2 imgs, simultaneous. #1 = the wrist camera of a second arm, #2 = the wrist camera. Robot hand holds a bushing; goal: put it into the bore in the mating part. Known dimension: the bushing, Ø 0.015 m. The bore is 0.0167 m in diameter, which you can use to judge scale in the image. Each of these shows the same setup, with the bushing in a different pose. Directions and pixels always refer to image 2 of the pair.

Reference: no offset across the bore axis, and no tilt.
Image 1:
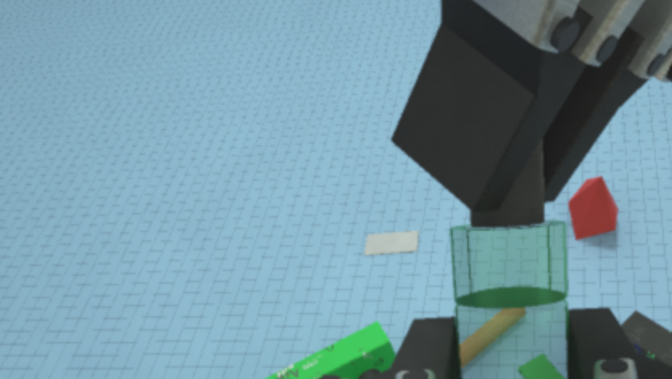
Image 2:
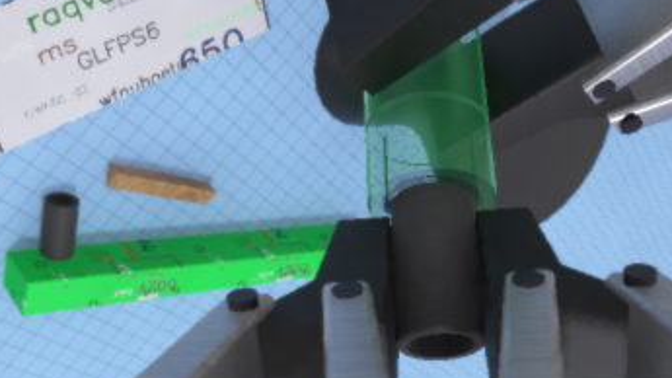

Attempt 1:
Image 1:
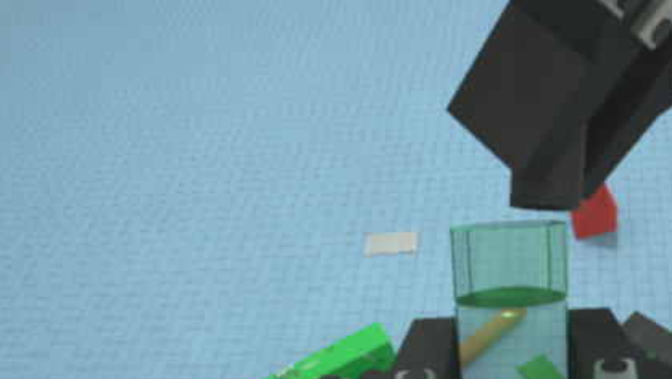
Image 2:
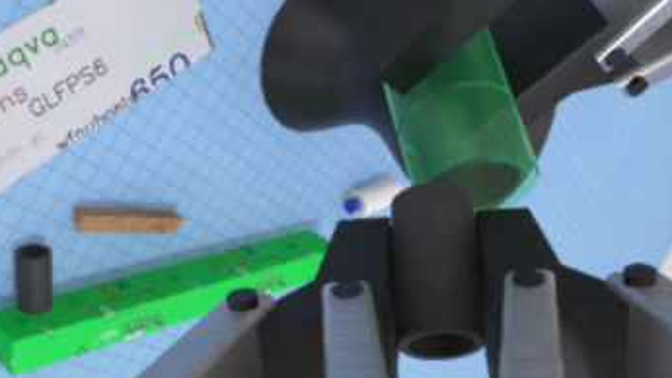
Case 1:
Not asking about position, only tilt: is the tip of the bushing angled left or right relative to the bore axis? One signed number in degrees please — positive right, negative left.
10

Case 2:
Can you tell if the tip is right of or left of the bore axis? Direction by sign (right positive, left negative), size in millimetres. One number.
-8.8
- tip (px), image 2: (431, 204)
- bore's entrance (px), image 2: (478, 190)
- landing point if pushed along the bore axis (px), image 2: (428, 191)
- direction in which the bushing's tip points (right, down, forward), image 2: [-0.02, -0.89, 0.46]

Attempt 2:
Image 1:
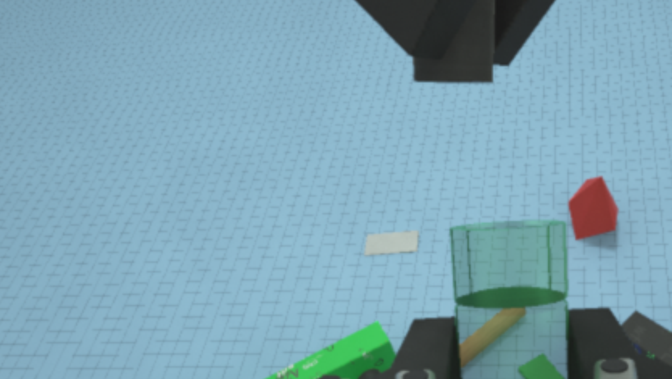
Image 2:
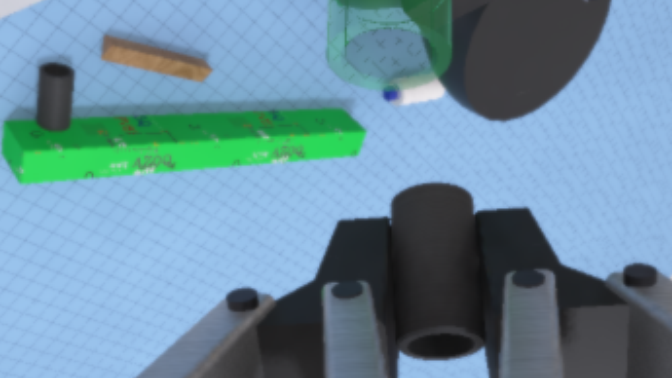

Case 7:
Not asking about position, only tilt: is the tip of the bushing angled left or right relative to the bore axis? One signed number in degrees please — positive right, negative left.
-2

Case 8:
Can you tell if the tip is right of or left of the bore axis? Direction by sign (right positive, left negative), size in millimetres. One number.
7.9
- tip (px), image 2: (431, 204)
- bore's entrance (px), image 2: (388, 57)
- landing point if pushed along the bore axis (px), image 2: (430, 74)
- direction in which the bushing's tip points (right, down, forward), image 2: [-0.02, -0.89, 0.46]

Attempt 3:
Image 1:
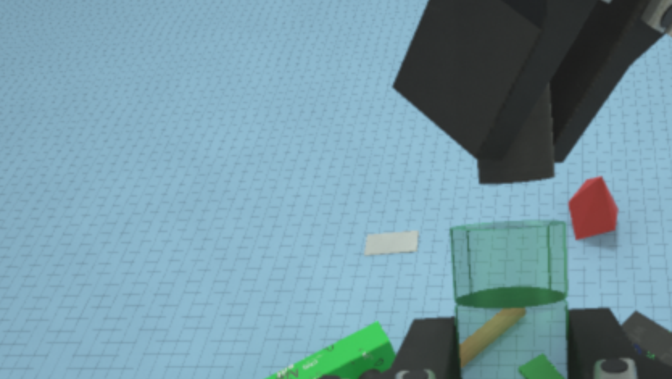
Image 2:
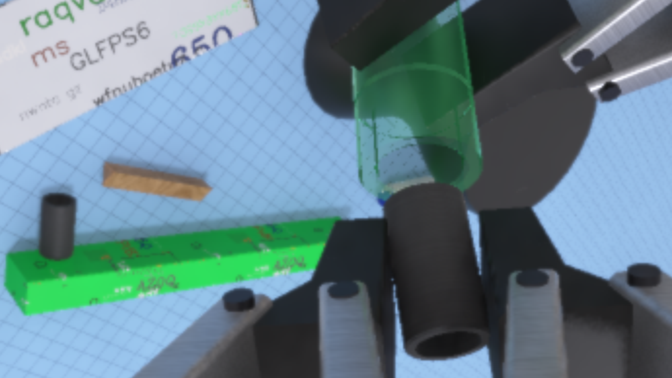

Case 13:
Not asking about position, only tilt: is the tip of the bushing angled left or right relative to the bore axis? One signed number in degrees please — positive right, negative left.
-4

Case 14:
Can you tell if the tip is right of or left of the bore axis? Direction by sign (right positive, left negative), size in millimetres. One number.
-0.1
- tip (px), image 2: (423, 205)
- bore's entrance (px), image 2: (420, 172)
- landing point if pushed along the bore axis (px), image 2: (419, 165)
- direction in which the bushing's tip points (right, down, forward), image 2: [-0.12, -0.87, 0.47]

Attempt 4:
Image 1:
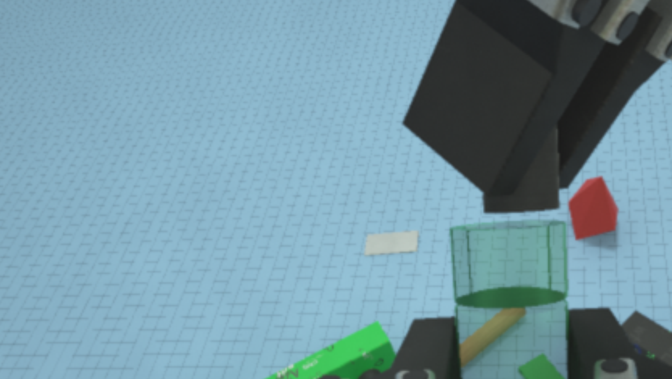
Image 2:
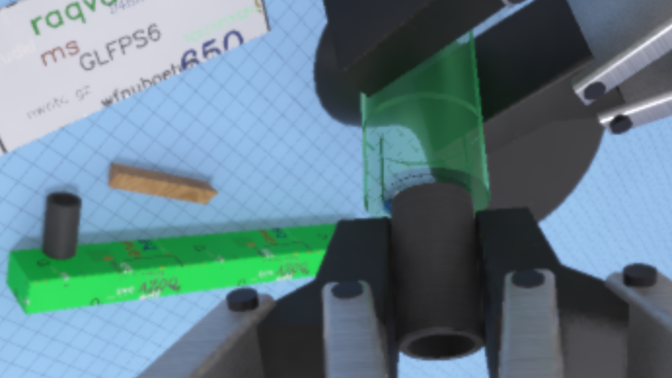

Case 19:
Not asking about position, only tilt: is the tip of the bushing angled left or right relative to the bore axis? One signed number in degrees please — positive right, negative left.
0

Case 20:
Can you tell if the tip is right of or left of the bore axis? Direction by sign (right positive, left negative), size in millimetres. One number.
0.9
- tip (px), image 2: (431, 204)
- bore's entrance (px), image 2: (426, 201)
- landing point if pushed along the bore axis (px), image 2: (430, 190)
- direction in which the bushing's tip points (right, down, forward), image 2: [-0.02, -0.89, 0.46]
